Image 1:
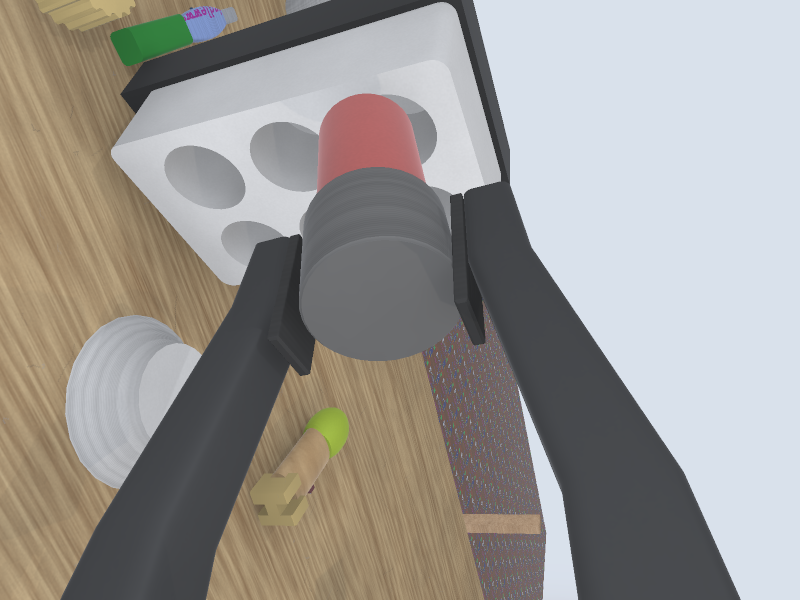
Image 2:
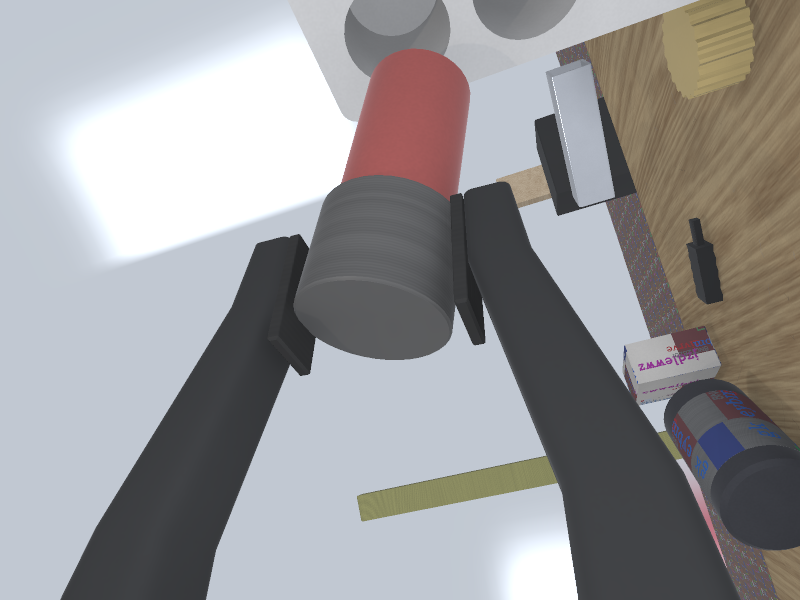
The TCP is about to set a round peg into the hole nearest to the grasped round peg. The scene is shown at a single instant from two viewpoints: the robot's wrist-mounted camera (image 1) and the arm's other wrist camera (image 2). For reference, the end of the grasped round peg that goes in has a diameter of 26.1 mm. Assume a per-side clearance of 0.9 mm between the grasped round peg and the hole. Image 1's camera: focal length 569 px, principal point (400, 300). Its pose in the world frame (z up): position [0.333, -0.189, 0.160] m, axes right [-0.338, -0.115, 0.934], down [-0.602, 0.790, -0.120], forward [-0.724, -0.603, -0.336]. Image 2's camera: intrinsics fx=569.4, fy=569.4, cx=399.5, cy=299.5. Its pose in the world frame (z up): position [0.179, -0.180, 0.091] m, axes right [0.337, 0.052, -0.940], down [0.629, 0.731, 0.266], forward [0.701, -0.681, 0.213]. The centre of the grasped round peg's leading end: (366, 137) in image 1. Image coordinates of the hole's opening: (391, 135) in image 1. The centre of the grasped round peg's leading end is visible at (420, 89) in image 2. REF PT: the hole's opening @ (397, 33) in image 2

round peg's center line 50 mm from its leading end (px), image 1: (377, 242)
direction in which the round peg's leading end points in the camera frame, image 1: [-0.09, -0.66, 0.74]
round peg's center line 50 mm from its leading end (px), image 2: (388, 242)
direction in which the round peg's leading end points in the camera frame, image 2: [0.15, -0.84, 0.52]
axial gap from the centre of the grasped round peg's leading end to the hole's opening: 13.3 mm
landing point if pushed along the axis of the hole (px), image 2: (416, 66)
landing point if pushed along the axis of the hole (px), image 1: (373, 109)

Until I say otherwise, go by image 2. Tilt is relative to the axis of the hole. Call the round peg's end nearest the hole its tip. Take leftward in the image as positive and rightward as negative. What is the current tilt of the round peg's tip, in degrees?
-13°

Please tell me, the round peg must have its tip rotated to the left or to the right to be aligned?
To the left.

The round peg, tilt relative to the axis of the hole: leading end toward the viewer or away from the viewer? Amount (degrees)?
toward, 9 deg

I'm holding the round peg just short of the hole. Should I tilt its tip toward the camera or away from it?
Away from the camera.

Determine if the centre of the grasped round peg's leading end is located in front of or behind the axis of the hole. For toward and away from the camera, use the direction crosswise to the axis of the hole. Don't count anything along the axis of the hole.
behind

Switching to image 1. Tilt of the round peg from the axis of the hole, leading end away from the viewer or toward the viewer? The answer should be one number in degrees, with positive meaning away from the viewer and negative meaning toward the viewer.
13
